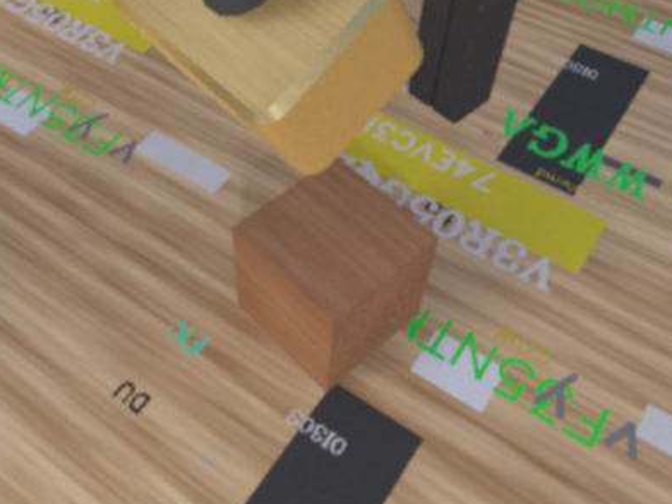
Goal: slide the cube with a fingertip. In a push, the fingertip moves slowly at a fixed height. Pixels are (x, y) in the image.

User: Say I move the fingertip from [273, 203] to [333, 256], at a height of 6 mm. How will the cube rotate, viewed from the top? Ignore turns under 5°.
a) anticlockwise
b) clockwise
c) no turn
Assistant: b
